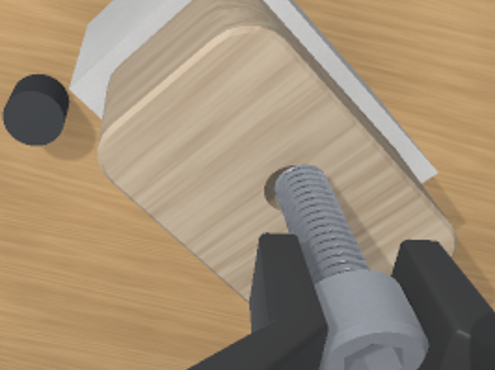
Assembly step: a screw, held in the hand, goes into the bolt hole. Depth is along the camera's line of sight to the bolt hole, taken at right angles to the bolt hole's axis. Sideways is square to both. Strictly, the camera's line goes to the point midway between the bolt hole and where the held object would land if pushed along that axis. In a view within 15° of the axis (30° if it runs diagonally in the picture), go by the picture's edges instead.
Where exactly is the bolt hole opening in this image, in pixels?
(292, 189)
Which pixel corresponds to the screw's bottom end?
(299, 183)
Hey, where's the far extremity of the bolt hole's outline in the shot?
(300, 210)
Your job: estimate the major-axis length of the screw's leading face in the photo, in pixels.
53 px
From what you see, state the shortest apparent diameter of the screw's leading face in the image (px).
37 px
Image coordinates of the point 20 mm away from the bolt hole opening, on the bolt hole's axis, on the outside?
(313, 244)
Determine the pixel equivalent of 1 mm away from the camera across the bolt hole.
3.5
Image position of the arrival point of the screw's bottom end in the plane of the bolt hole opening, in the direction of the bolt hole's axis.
(296, 174)
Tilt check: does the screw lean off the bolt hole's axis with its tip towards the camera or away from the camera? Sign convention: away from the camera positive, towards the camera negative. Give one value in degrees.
-8.6
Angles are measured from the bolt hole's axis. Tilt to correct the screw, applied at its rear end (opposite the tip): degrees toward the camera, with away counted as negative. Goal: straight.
8.6°
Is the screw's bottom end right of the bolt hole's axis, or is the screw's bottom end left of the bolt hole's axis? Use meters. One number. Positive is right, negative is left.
0.0020
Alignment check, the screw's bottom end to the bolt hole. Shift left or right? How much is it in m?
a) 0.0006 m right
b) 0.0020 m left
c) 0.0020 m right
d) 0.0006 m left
b
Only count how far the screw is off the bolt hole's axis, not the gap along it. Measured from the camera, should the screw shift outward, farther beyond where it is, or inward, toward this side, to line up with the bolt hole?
Outward
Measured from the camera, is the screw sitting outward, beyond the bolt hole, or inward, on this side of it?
Inward
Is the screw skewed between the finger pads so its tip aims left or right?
left
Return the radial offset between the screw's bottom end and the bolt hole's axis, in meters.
0.0041 m
